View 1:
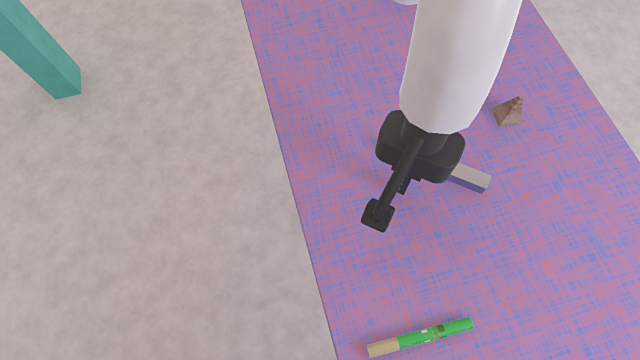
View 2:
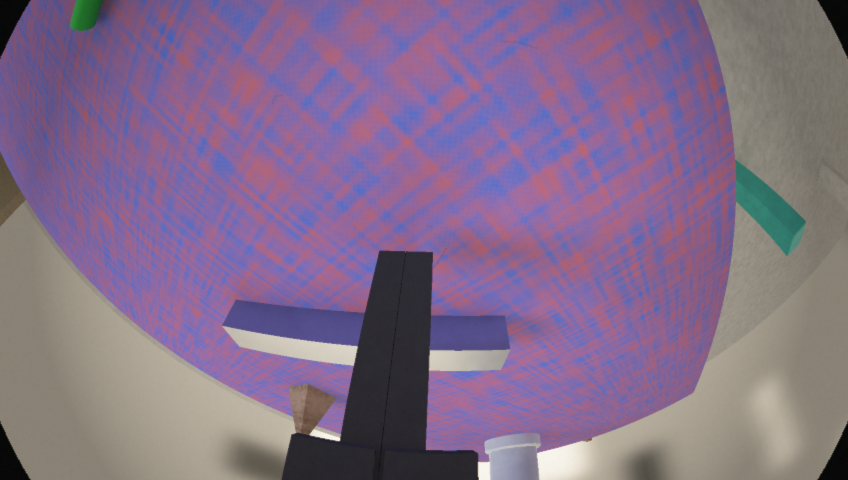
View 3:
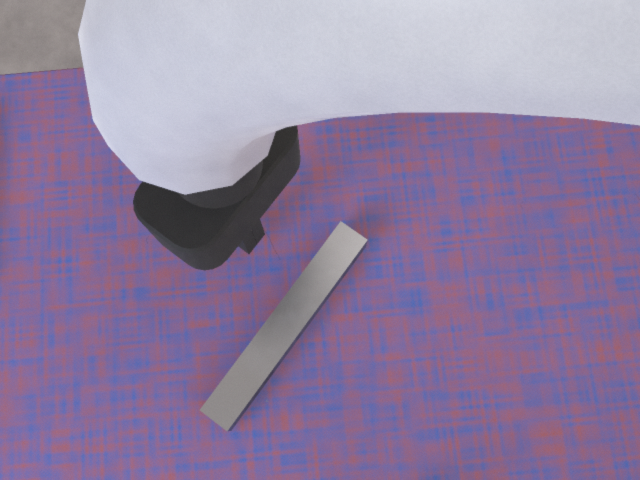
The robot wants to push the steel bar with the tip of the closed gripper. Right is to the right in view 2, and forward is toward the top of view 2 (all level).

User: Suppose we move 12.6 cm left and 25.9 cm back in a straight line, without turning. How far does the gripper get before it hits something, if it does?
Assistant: About 4.5 cm
